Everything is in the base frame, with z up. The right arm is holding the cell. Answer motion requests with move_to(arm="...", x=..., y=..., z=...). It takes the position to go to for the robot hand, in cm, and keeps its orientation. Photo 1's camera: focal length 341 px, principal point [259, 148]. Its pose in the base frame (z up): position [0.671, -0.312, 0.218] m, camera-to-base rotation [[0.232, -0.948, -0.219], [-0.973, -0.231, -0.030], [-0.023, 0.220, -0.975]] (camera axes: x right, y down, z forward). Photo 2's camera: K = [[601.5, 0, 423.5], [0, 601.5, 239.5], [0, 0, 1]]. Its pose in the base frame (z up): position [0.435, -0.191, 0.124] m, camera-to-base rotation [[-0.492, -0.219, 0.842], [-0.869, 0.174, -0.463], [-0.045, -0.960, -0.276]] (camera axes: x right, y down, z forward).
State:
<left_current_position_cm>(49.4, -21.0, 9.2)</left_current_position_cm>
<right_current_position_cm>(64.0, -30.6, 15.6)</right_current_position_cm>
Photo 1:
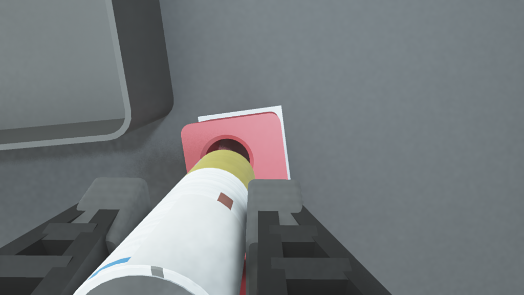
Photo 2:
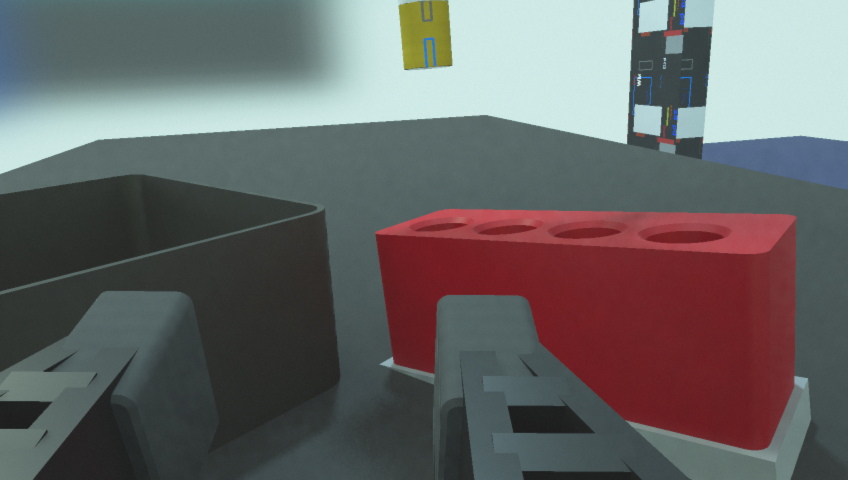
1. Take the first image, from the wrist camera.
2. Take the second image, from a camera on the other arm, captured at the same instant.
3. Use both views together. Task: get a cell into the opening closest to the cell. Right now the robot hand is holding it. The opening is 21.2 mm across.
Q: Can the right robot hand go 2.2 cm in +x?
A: move_to(arm="right", x=66.2, y=-30.6, z=15.6)
